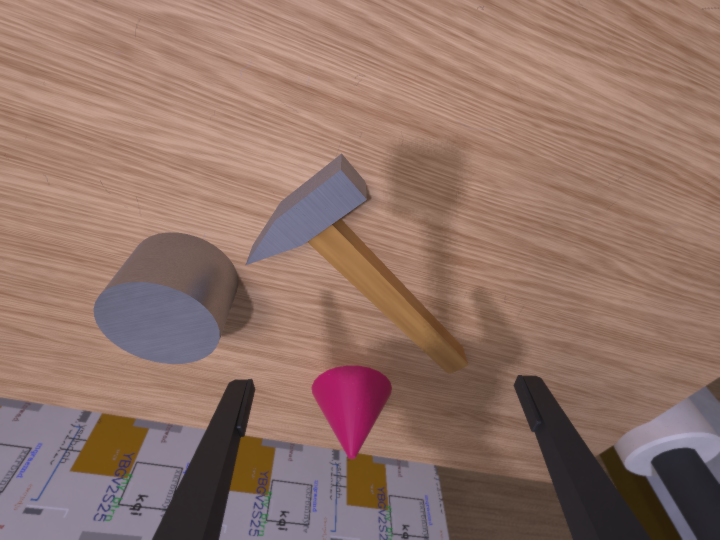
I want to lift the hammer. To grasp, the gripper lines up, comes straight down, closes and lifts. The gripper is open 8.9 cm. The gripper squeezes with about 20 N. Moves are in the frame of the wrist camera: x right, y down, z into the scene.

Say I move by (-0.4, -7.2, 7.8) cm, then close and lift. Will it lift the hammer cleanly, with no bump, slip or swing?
No

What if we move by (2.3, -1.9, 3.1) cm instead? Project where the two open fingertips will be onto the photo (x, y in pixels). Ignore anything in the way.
(330, 316) and (540, 314)

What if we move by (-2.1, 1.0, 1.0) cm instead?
(203, 403) and (445, 399)

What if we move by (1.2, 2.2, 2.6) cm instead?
(301, 418) and (518, 414)

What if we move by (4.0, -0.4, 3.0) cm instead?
(369, 351) and (580, 348)

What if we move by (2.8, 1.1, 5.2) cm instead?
(343, 374) and (529, 371)

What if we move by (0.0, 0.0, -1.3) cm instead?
(242, 396) and (532, 391)

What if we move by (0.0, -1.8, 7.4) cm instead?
(293, 307) and (458, 305)

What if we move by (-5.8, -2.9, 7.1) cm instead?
(182, 288) and (350, 287)
